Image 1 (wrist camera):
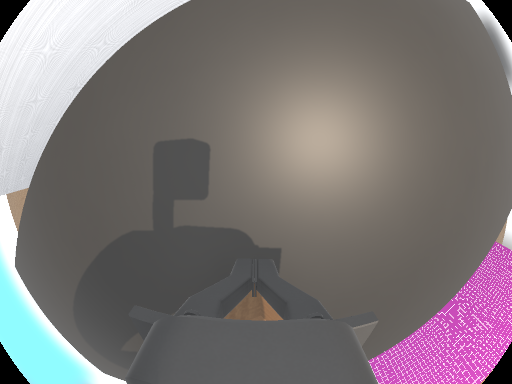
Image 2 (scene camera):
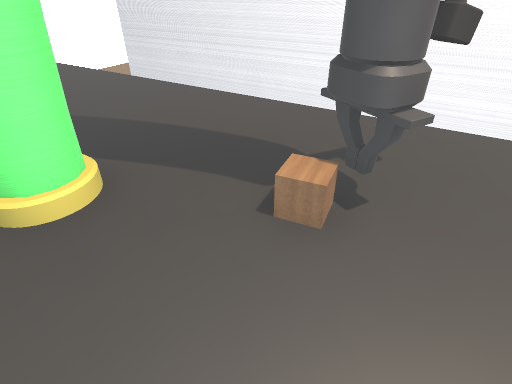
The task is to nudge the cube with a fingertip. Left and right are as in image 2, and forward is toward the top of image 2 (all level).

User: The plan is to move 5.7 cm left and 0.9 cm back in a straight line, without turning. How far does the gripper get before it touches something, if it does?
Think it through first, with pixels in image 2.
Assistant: Path of the gripper's tip: [358, 167] to [290, 173]
Height above the table: 2.3 cm to 2.3 cm
After 2.4 cm, a finger hits the cube at [338, 162].
Answer: About 2.4 cm
